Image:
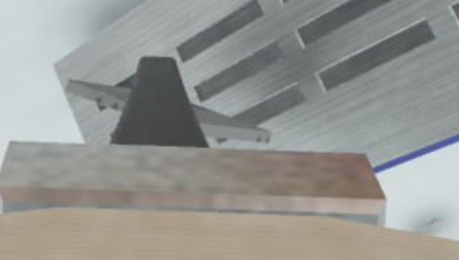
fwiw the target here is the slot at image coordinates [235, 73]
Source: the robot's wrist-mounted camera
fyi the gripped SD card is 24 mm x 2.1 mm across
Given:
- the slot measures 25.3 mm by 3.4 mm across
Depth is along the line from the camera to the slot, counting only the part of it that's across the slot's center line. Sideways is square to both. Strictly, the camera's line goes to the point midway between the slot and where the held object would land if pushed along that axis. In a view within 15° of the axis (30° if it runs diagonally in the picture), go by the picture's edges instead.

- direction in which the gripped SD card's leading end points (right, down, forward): [0.55, 0.23, 0.80]
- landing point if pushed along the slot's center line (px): (242, 107)

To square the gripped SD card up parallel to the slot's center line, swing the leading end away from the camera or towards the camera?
towards

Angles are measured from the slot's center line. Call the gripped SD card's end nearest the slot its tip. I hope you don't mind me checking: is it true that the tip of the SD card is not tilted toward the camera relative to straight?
Yes

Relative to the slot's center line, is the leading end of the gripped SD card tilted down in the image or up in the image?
down
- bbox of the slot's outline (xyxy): [192, 40, 283, 102]
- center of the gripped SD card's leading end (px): (216, 117)
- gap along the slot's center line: 7.7 mm
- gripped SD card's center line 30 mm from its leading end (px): (126, 106)

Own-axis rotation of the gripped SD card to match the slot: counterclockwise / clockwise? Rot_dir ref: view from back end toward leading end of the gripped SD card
counterclockwise

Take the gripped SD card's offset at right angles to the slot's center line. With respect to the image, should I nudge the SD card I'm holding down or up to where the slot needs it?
up
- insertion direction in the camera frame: [0.69, -0.12, 0.71]
